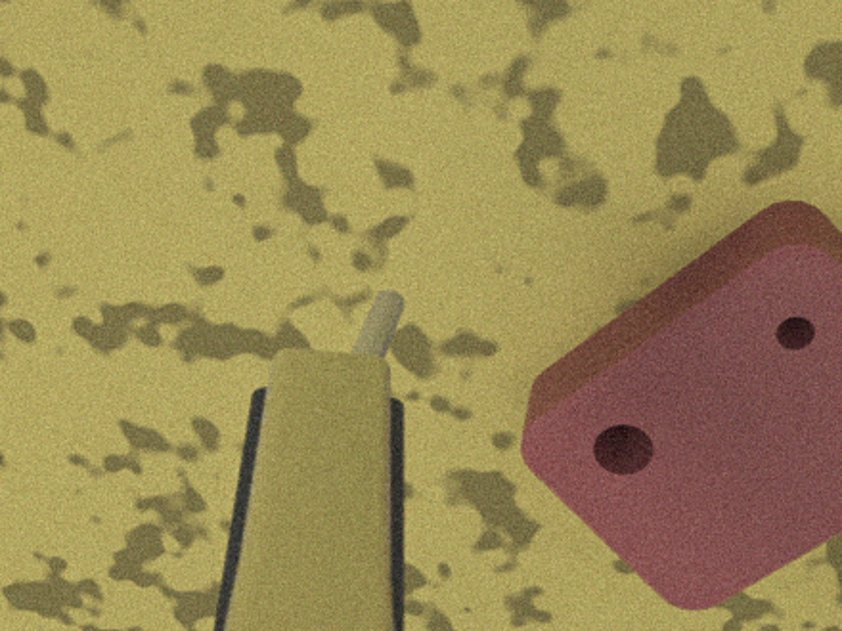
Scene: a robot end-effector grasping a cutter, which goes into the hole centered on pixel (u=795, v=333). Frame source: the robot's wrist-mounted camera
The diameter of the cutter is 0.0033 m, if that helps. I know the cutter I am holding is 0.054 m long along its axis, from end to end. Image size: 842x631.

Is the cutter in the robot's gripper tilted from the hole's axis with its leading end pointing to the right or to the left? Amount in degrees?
Right, 2°
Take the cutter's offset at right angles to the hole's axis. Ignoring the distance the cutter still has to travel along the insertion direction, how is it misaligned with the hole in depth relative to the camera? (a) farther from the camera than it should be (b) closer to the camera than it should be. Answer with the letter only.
b
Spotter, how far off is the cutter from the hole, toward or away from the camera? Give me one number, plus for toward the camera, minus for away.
+14 mm
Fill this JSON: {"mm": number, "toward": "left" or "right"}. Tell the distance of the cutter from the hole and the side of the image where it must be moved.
{"mm": 46, "toward": "right"}
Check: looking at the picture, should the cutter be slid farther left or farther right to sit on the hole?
Farther right
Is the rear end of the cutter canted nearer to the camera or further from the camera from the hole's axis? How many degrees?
Further, 2°
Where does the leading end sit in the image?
(390, 301)
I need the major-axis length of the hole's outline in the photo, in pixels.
39 px
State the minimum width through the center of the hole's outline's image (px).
33 px
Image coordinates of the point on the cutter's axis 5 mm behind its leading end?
(380, 325)
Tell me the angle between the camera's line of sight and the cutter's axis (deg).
32°
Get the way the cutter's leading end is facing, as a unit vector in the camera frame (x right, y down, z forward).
[0.17, -0.59, 0.79]
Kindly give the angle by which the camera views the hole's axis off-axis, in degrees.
29°
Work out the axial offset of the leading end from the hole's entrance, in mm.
27 mm
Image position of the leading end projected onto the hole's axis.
(812, 452)
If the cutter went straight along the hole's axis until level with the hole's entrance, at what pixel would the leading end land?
(428, 200)
